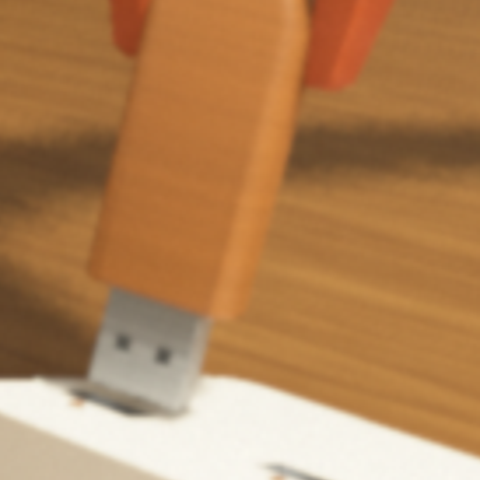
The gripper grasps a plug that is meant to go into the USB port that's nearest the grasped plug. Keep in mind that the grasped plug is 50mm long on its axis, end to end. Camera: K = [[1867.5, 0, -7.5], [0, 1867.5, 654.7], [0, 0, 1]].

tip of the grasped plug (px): (139, 393)
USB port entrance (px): (107, 404)
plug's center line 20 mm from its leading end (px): (180, 228)
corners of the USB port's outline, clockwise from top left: (57, 391), (87, 391), (159, 417), (129, 418)
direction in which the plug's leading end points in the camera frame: [-0.21, 0.90, 0.39]
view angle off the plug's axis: 76°
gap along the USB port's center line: 2.2 mm
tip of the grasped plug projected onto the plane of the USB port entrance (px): (135, 411)
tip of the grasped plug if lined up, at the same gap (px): (110, 387)
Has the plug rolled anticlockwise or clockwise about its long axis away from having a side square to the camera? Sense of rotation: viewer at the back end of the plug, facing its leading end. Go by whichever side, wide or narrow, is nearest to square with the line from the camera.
clockwise
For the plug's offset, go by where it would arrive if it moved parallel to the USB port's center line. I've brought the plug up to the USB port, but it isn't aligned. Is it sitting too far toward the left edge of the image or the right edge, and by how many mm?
The right edge, 3.4 mm
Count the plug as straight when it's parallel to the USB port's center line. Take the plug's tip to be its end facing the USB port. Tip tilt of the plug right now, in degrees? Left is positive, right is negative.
+4°
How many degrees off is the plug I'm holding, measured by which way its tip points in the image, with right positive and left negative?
-4°
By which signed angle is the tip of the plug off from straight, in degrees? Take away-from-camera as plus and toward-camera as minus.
+3°
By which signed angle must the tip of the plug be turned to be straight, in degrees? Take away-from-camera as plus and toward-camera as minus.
-3°
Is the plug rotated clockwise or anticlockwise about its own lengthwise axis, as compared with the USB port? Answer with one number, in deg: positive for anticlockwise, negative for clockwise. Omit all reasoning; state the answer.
+21
